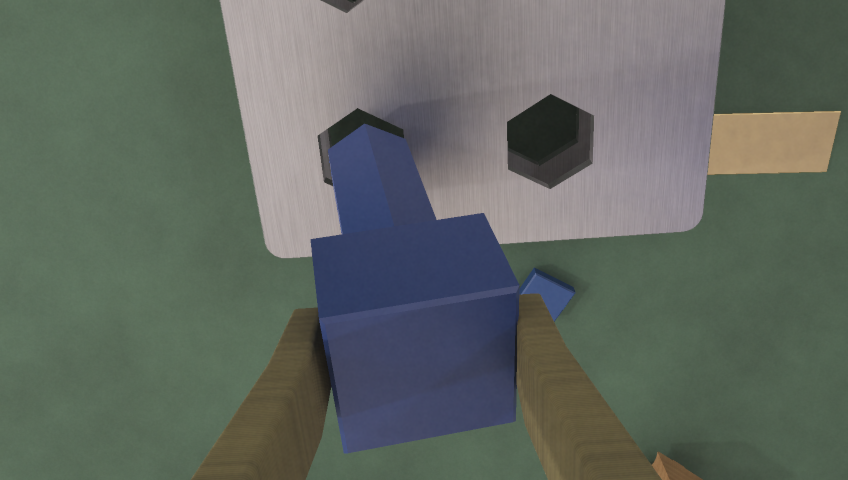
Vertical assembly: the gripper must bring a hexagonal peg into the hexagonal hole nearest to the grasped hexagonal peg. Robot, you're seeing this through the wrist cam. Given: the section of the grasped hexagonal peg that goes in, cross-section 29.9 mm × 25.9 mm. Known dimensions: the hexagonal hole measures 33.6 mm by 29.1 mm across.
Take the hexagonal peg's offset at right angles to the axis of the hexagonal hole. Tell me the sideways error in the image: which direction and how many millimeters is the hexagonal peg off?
Right, 2.6 mm
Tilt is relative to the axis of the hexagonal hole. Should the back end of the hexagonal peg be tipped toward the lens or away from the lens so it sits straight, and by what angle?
Toward the lens, 6°
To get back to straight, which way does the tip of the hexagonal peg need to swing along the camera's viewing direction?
Away from the camera
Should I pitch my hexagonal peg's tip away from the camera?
Yes.
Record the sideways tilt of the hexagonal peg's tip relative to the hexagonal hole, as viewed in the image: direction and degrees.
Left, 12°
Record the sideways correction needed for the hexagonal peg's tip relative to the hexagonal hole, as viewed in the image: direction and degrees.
Right, 12°
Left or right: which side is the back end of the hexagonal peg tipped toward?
Right
